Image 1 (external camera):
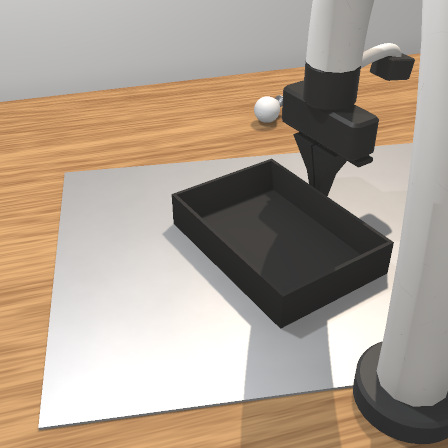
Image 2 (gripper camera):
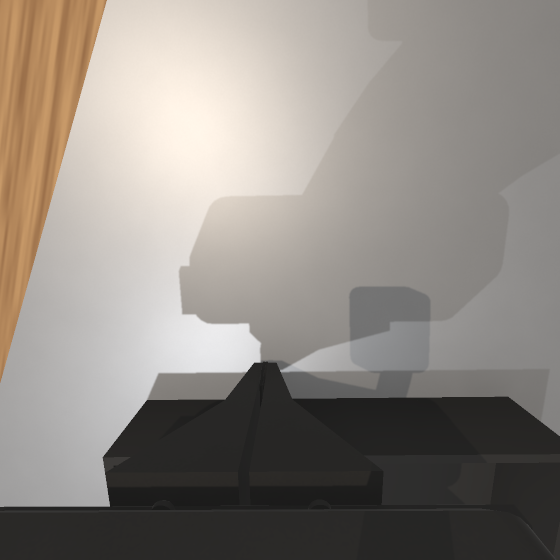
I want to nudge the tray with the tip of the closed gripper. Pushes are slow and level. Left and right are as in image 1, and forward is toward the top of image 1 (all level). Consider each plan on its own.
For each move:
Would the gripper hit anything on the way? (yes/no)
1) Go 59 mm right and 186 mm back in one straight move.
yes
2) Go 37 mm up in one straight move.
no
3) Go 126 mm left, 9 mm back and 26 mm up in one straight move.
yes
